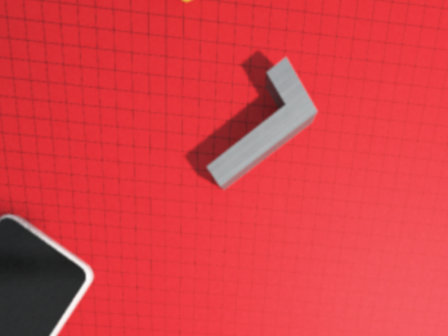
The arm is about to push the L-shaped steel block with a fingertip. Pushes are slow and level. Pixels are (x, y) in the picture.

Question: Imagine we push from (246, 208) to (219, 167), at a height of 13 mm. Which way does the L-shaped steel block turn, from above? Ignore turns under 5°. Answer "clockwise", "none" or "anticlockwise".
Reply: clockwise
